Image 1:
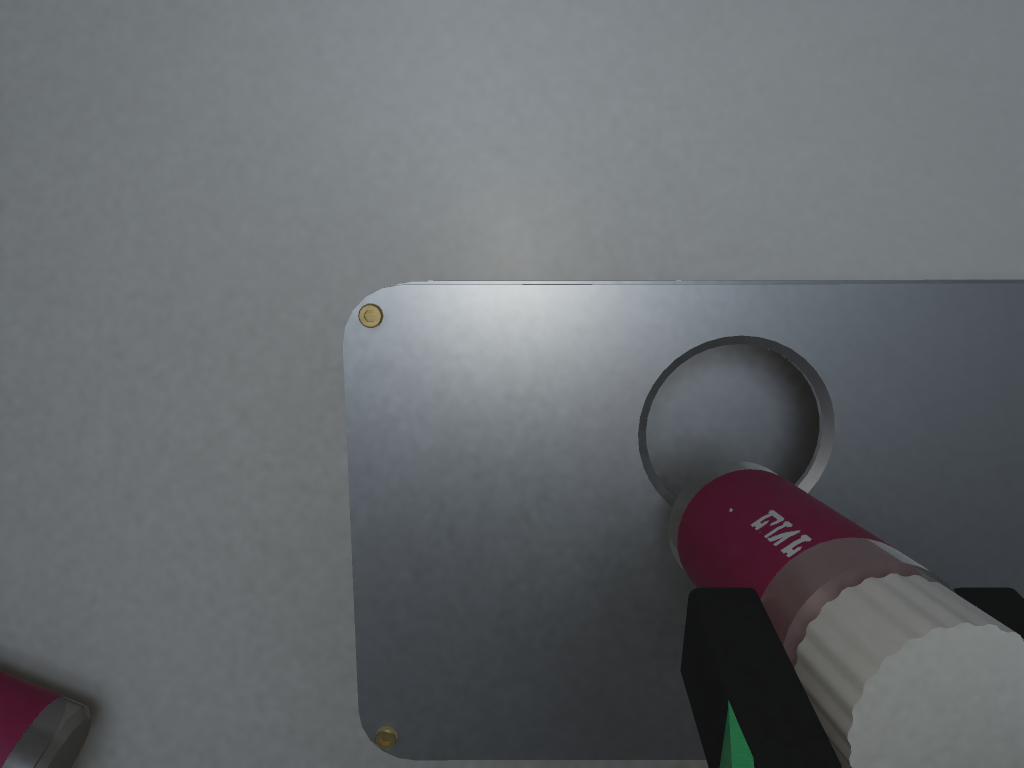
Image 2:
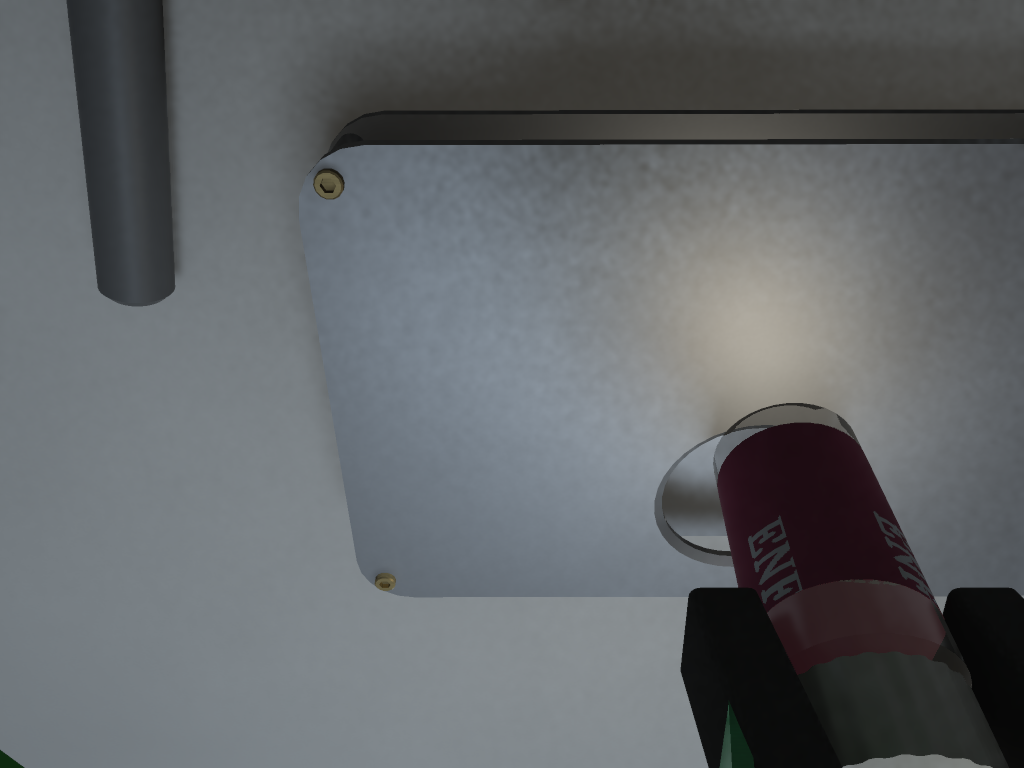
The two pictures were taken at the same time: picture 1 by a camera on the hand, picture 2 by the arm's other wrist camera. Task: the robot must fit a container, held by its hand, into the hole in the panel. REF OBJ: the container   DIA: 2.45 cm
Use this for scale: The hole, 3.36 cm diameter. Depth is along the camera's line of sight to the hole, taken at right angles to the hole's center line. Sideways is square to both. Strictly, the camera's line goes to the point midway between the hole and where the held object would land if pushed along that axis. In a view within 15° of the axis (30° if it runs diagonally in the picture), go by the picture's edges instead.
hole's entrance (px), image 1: (736, 433)
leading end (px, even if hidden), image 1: (729, 522)
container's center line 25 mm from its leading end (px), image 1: (791, 578)
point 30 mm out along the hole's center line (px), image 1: (797, 482)
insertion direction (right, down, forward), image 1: [0.00, -0.18, 0.98]
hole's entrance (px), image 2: (749, 500)
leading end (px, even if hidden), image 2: (781, 451)
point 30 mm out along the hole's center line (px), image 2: (799, 627)
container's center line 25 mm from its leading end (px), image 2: (817, 557)
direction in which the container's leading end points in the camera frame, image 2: [0.09, -0.56, 0.82]
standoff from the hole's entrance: 0.0045 m
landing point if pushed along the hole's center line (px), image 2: (774, 436)
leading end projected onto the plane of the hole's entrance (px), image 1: (722, 513)
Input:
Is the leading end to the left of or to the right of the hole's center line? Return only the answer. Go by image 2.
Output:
right
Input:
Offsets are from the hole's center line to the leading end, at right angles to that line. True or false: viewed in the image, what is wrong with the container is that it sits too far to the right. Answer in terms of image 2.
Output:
True
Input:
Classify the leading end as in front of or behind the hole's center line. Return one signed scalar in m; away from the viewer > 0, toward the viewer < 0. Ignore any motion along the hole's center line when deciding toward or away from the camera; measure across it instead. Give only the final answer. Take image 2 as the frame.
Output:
-0.0132
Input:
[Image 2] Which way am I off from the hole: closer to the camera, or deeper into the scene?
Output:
Closer to the camera.
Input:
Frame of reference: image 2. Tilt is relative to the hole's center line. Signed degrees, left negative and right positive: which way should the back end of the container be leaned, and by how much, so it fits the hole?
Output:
+5°
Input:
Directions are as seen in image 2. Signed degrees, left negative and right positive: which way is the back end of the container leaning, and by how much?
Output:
-5°
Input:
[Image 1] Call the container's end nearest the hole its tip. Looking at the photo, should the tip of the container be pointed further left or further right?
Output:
It should be pointed further right.
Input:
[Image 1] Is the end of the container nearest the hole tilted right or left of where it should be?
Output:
left
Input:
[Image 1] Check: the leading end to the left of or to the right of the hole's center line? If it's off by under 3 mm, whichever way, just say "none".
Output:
none
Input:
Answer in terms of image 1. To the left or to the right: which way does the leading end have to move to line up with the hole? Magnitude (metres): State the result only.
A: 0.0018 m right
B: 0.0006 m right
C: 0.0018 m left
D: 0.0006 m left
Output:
A
